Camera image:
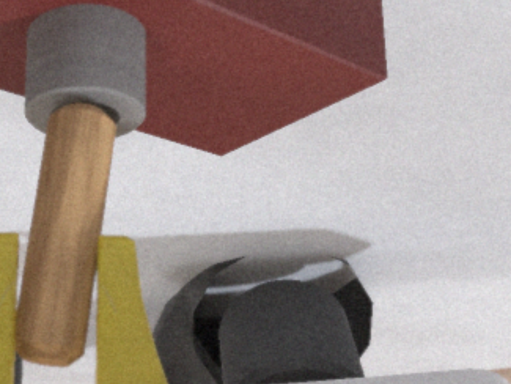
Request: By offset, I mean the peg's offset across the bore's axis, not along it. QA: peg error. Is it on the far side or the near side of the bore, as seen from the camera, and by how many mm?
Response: Near side, 4 mm
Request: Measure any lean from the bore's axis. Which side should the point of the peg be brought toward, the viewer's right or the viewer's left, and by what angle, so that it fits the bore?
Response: The viewer's left, 7°
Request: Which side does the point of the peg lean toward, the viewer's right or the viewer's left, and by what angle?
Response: The viewer's right, 7°
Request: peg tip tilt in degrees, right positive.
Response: 7
